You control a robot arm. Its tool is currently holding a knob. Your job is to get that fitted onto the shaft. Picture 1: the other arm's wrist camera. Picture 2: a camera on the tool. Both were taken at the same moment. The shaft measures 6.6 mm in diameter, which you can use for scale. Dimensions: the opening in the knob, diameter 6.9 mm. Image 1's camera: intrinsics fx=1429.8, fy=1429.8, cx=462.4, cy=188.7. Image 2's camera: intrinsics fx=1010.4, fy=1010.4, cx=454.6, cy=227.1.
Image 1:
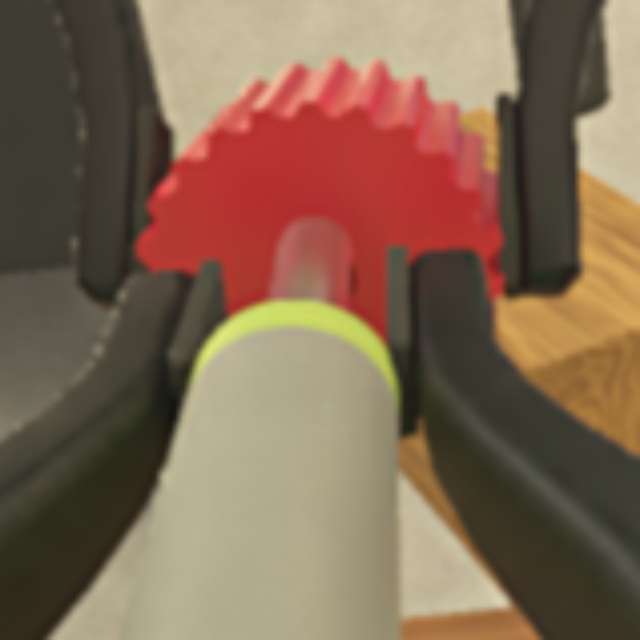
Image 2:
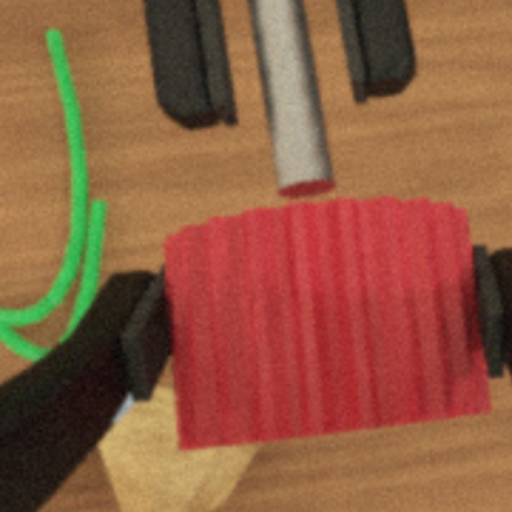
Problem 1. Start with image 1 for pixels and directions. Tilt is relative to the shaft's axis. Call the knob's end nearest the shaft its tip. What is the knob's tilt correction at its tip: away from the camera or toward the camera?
The tip needs 3° away from the camera.
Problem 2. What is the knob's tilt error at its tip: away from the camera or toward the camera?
The tip is off by 3° toward the camera.
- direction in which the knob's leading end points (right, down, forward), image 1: [-0.02, 0.27, -0.96]
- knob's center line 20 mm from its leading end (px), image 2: [336, 407]
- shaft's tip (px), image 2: [307, 189]
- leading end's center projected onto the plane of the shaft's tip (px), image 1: [317, 296]
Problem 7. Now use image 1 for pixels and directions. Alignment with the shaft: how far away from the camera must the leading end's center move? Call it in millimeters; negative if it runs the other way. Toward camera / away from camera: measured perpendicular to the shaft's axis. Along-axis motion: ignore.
-4
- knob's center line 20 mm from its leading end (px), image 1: [341, 218]
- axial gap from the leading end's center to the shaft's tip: 4 mm
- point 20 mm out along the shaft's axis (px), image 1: [324, 181]
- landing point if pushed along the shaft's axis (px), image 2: [313, 199]
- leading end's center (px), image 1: [319, 280]
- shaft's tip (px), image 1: [315, 251]
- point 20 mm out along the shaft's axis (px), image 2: [336, 366]
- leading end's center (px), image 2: [319, 231]
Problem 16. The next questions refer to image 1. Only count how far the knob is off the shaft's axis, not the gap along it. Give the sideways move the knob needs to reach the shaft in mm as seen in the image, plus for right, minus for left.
-1 mm
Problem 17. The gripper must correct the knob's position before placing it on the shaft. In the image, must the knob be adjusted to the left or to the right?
To the left
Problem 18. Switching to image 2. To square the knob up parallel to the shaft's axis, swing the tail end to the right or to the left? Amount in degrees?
right, 4°
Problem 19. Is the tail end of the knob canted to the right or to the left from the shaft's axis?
left
